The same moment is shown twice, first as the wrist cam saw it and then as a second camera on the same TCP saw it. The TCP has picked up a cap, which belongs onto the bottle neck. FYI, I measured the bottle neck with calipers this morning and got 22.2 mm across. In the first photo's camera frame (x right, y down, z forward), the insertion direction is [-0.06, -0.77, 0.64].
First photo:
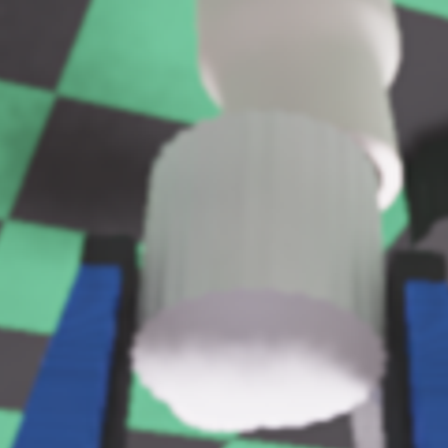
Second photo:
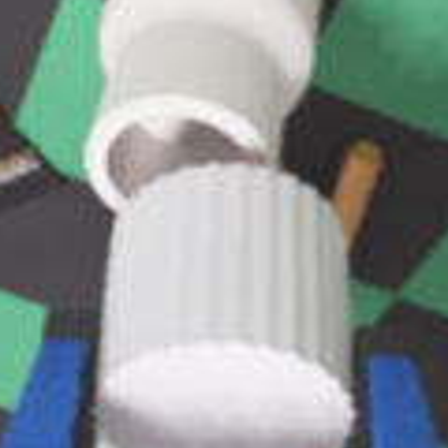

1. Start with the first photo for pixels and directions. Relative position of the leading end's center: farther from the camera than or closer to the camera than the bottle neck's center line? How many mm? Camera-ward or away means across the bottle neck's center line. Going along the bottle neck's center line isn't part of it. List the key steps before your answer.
The first photo: leading end at (265,187), bottle neck at (313,186)
The second photo: leading end at (229,245), bottle neck at (179,172)
Let g be the gap along the axis, d the offset away from the first photo's camera, and s the offset to the right in the first photo
s ≈ -5.9 mm
In the first photo it looks -0.5 mm out along the axis: 0.79 g + 0.61 d + 0.02 s = -0.5
In the second photo it looks 7.1 mm out along the axis: 0.7 g - 0.69 d + 0.18 s = 7.1
Solving: g = 4.9 mm, d = -6.9 mm
So: Closer, 6.9 mm
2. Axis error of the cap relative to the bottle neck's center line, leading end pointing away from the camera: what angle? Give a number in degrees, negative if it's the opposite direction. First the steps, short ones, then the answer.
Leading end at (265,187)
20 mm back along its center line: (260,328)
If it were straight, that would be at (277,332)
The difference has a component of 4.4 px closer to the camera
At about 4.82 px/mm, that's 4.4 / 4.82 = 0.9 mm
Its tail end leans asin(0.9 / 20) = 3° that way, so its leading end points farther from the camera
So: 3
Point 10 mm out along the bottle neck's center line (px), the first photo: (321,251)
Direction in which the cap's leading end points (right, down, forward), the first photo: [0.03, -0.74, 0.67]
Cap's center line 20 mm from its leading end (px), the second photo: (224,386)
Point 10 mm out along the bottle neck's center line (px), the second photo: (166,233)
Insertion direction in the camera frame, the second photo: [0.12, -0.71, 0.69]
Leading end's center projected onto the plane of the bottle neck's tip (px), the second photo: (234,216)
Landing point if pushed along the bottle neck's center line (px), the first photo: (262,156)
